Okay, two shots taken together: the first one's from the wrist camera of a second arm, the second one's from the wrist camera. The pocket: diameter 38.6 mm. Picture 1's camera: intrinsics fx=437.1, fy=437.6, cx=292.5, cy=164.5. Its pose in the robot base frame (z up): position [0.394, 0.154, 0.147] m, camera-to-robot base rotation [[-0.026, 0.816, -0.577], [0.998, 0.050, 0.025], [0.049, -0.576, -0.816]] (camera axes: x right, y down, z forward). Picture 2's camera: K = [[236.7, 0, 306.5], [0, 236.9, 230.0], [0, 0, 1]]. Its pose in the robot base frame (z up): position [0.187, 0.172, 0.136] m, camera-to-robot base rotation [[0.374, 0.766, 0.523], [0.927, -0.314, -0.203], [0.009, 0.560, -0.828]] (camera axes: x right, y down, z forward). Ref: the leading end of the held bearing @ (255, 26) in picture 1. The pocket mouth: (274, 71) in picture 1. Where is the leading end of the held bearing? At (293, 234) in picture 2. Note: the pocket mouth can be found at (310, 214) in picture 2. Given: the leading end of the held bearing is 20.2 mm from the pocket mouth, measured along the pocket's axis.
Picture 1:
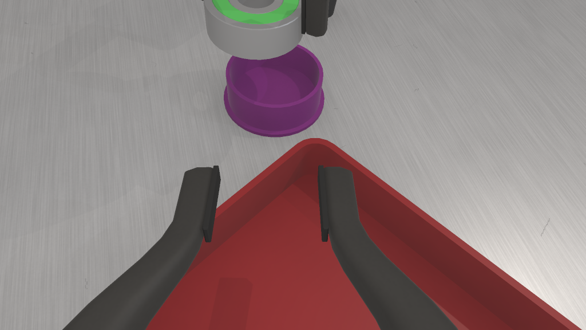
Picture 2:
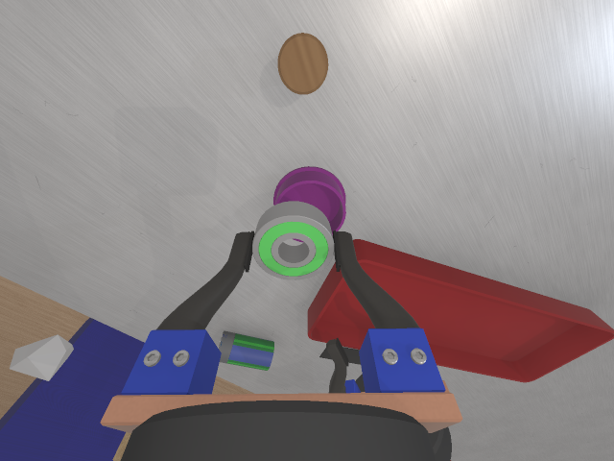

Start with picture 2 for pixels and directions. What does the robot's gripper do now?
Move the held bearing 8.7 mm right. Then slide it straight in.
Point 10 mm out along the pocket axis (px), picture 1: (275, 53)
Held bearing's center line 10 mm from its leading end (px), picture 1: (255, 4)
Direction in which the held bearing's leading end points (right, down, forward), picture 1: [-0.08, 0.57, 0.82]
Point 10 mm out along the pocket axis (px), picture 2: (310, 223)
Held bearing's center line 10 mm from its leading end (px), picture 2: (293, 246)
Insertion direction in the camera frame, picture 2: [-0.01, -0.56, 0.83]
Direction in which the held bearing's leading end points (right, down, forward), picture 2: [-0.04, -0.56, 0.83]
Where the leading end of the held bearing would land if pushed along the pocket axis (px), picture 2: (295, 214)
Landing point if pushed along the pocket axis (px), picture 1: (256, 65)
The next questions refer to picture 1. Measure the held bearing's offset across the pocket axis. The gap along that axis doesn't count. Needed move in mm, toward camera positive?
3.6 mm
